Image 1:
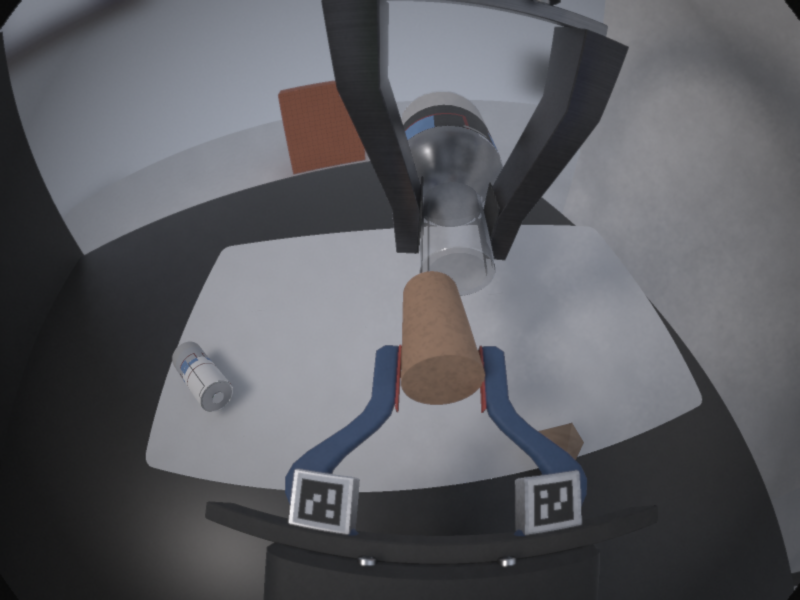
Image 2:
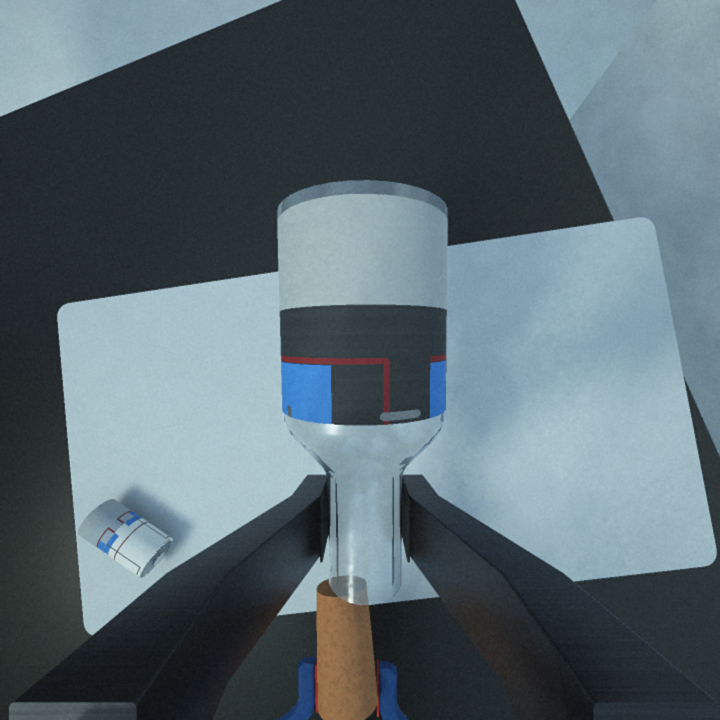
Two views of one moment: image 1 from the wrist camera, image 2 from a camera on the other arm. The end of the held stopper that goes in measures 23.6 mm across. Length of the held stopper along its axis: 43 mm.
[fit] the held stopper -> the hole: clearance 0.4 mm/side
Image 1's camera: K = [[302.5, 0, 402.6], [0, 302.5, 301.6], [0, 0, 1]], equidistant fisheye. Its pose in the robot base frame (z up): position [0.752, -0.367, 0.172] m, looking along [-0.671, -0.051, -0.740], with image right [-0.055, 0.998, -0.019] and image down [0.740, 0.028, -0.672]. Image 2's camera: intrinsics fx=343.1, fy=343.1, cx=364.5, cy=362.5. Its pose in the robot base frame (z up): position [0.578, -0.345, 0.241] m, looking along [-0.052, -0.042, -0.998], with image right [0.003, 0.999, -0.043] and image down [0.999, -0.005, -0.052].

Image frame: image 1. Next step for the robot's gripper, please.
Tilt the held stopper's rear end 6° left and 16° to the far side, pivoting on its tip. Shift the held stopper 11.3 mm right and 3.4 mm to the near side. Then slide it straight in.

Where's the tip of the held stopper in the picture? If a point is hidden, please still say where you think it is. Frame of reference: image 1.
(430, 294)

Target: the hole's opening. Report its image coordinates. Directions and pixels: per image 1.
(457, 274)

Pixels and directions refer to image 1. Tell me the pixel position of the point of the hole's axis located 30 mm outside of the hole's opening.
(462, 340)

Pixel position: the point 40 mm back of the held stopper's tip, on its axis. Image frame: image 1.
(442, 374)

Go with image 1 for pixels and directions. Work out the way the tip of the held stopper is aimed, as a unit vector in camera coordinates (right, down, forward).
[-0.02, -0.62, 0.78]

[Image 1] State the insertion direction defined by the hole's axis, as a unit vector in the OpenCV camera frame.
[0.05, -0.82, 0.57]

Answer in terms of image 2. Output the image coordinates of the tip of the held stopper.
(341, 585)

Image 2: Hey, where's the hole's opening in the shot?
(365, 577)

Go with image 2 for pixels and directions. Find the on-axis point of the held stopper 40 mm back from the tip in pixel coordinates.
(347, 692)

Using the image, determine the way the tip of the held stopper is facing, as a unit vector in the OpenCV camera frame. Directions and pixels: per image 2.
[-0.08, -0.97, 0.21]

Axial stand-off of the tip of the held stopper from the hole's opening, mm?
7.2 mm

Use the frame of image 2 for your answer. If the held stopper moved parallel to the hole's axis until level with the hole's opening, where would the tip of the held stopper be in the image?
(341, 569)

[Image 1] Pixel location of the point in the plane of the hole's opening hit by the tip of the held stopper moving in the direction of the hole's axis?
(430, 280)
